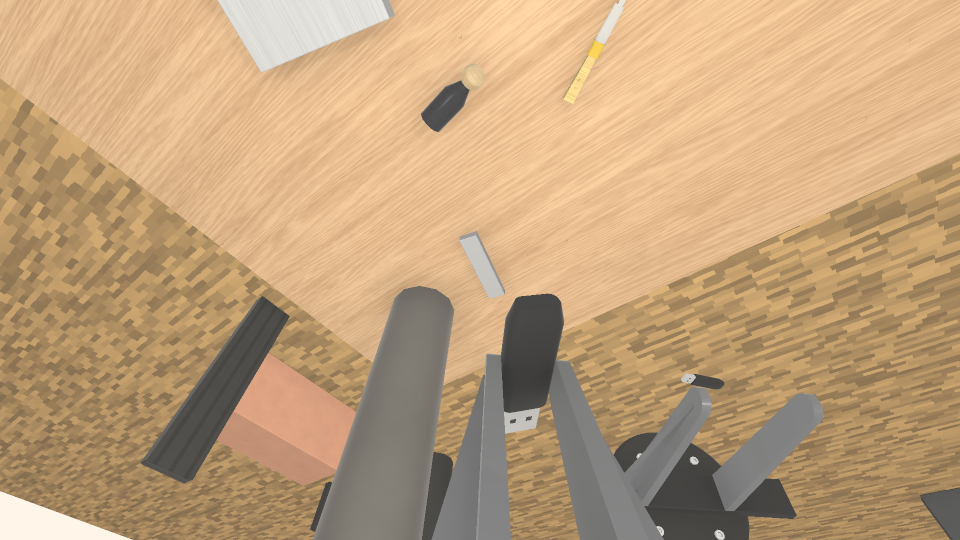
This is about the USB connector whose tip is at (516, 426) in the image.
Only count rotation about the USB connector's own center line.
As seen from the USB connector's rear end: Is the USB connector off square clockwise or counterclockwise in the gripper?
counterclockwise
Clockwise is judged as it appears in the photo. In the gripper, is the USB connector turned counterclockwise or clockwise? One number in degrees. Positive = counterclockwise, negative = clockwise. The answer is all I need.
+18
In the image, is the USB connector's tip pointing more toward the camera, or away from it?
away
